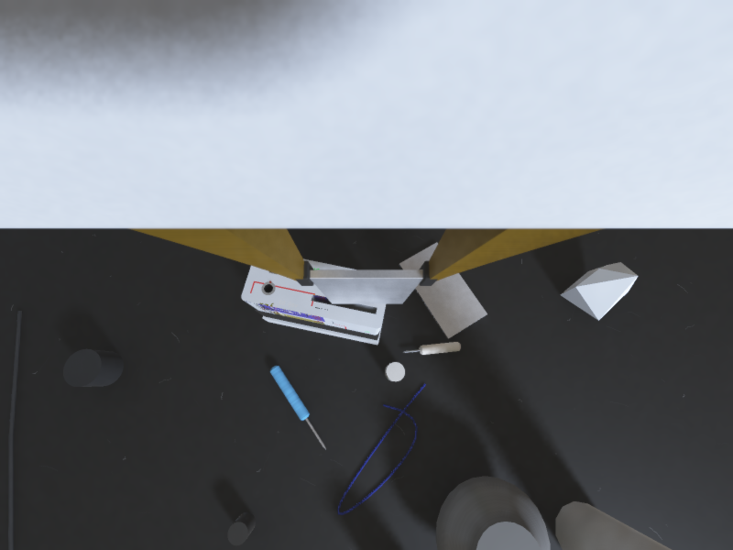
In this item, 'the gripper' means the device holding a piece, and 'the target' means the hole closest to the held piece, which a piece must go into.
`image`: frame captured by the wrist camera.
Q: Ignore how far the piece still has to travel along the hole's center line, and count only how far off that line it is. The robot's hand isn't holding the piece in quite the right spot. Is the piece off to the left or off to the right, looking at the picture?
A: It's off to the right.
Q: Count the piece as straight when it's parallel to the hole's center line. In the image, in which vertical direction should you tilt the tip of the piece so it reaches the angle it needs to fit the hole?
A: Down
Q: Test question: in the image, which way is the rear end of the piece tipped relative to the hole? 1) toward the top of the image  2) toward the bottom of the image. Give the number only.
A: 2
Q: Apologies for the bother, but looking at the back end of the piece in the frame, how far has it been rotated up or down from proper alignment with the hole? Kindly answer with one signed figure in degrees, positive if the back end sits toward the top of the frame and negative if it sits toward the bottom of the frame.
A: -5°
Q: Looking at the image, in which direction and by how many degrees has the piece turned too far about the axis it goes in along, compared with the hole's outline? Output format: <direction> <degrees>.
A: counterclockwise 12
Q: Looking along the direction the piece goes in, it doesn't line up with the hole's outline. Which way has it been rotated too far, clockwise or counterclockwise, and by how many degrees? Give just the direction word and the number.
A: counterclockwise 12
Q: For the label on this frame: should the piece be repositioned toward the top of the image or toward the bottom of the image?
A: Top
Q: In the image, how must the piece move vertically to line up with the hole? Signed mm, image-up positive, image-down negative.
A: +2 mm
